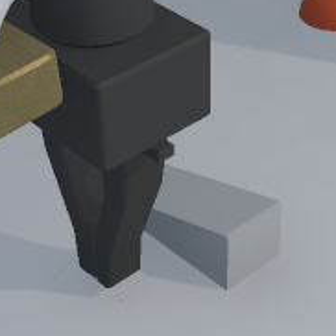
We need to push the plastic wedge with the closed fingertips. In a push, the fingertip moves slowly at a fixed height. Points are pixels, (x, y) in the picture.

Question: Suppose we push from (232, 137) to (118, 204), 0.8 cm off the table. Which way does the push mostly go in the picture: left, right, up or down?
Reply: left

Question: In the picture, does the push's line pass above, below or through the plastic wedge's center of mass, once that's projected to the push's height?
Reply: Above it

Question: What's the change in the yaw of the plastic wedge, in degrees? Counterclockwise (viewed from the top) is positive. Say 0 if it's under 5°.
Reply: 43
